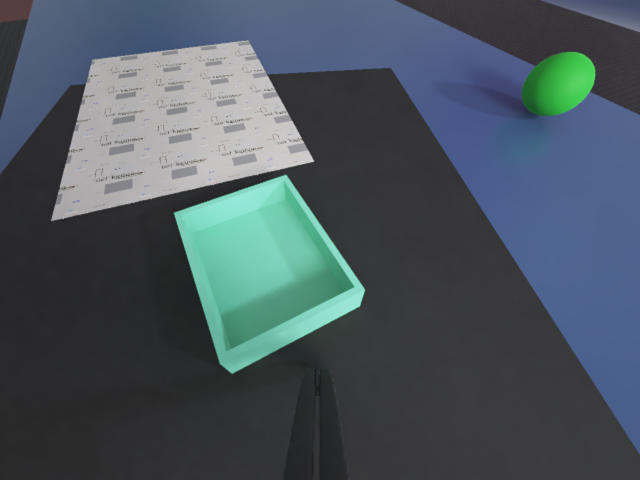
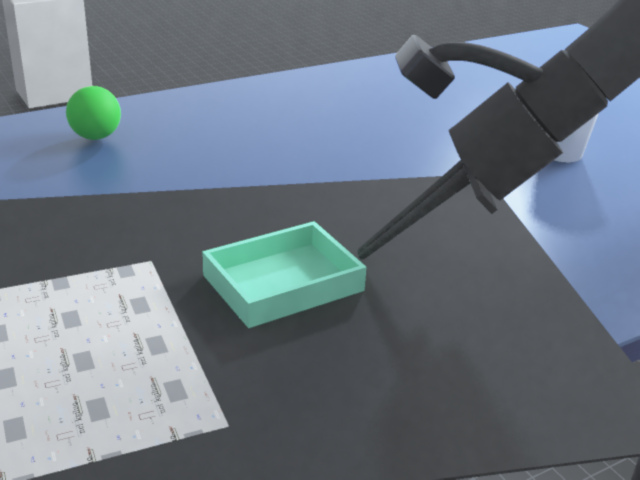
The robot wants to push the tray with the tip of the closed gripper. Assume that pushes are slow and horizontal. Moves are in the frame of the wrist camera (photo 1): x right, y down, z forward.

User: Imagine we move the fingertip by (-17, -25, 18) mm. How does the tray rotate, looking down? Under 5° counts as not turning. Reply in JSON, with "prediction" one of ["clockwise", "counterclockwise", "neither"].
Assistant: {"prediction": "neither"}

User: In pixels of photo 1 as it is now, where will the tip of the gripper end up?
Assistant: (289, 316)

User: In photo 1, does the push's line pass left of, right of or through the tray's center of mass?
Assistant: Through it
